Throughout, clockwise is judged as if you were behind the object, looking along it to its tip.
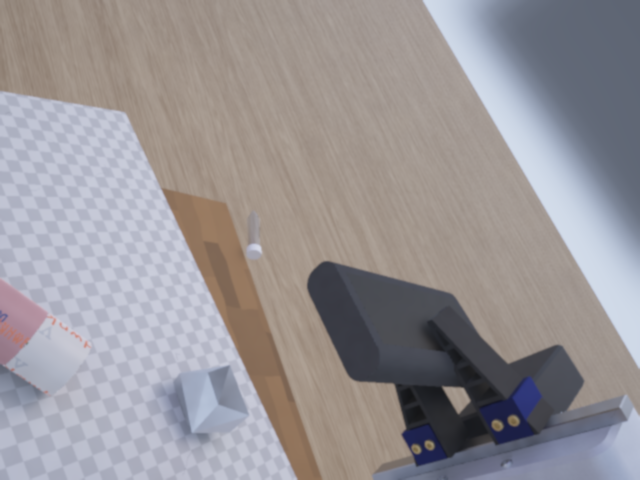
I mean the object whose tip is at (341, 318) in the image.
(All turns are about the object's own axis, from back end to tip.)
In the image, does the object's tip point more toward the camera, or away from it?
toward

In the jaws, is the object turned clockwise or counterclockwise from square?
clockwise
